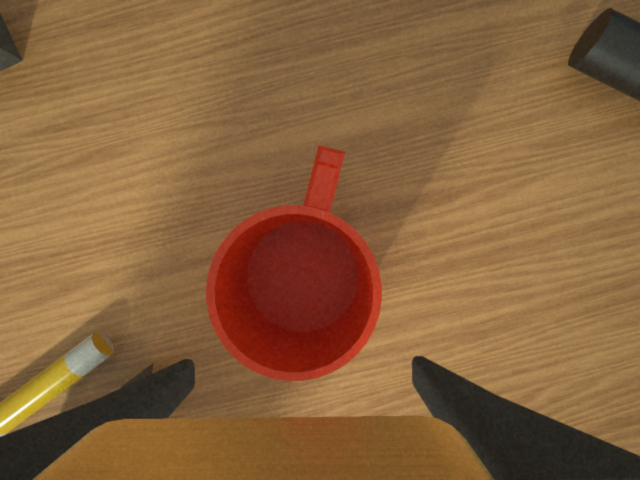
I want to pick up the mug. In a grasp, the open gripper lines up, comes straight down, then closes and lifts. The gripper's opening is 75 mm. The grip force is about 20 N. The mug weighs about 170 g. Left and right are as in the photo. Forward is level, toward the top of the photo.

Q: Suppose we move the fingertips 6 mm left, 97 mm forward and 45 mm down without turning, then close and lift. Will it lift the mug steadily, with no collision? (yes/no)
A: no

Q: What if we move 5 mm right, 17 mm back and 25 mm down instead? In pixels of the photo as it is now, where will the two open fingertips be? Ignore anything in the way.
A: [227, 394] and [411, 391]

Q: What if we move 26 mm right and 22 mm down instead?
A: [277, 356] and [466, 353]

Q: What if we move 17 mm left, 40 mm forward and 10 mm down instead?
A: [157, 257] and [360, 254]
